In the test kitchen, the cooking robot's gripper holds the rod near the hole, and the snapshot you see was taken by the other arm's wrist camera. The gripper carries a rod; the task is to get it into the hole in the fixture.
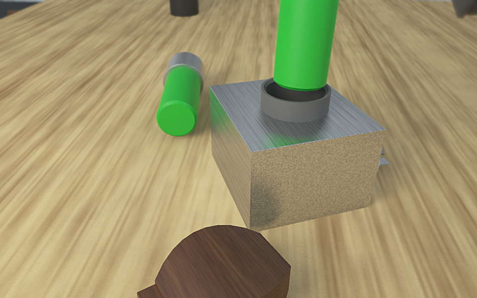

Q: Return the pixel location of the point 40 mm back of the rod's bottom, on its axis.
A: x=307, y=13
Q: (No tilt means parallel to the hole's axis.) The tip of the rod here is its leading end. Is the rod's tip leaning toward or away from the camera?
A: It's leaning toward the camera.
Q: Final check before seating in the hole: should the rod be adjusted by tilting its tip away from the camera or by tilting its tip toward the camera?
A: It should be adjusted by tilting its tip 5° away from the camera.
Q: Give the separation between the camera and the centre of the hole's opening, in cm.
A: 24.2 cm
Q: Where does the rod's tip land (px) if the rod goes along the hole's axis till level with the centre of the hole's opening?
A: x=299, y=87
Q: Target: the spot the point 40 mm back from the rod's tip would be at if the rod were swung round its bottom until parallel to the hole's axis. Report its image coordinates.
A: x=305, y=14
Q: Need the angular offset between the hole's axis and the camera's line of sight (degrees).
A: 67 deg
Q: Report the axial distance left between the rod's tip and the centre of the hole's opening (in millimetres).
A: 2 mm
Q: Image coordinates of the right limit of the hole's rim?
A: x=326, y=89
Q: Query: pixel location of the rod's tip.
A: x=299, y=83
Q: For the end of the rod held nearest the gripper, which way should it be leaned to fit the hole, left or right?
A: left
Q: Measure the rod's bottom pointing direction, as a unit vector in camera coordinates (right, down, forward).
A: [-0.05, 0.89, 0.45]
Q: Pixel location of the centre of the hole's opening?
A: x=295, y=87
